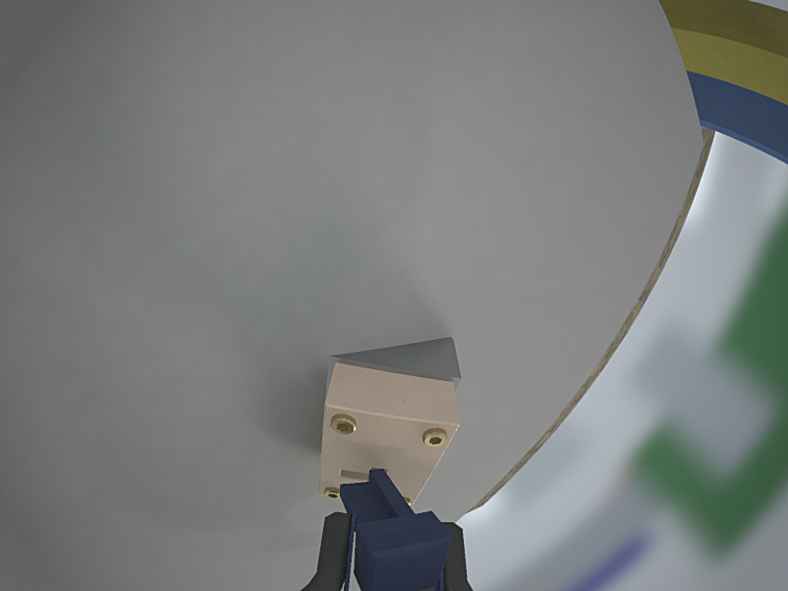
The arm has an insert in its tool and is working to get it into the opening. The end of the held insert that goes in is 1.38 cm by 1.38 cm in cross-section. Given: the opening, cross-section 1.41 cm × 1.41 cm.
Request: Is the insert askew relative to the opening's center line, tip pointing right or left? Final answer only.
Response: left

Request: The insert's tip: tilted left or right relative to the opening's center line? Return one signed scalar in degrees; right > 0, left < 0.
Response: -19

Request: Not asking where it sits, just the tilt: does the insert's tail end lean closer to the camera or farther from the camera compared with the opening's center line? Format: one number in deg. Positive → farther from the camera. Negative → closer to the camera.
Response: -28

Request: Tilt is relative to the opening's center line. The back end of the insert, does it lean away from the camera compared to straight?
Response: No
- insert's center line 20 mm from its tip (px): (382, 527)
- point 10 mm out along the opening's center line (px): (359, 502)
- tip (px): (361, 488)
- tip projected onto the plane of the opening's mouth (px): (362, 473)
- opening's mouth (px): (361, 476)

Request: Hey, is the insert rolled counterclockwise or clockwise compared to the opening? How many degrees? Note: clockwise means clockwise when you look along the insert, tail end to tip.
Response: 1° counterclockwise

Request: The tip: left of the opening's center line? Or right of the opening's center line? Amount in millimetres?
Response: 0.2 mm right
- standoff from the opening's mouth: 5.5 mm
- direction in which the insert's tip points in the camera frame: [-0.37, -0.05, 0.93]
